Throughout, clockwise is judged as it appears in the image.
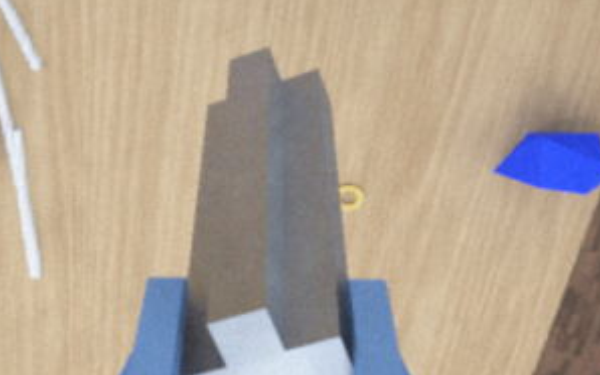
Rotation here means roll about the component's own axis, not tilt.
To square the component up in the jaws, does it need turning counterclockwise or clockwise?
Clockwise
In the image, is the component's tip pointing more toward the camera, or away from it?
Away
